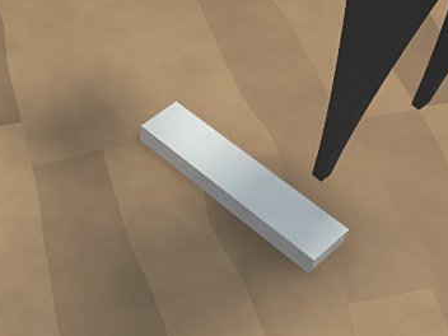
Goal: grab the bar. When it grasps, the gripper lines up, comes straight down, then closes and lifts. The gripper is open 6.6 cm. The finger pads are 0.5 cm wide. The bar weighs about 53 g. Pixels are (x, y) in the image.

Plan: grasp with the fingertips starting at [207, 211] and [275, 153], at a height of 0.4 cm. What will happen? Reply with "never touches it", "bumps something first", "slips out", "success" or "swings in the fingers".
success
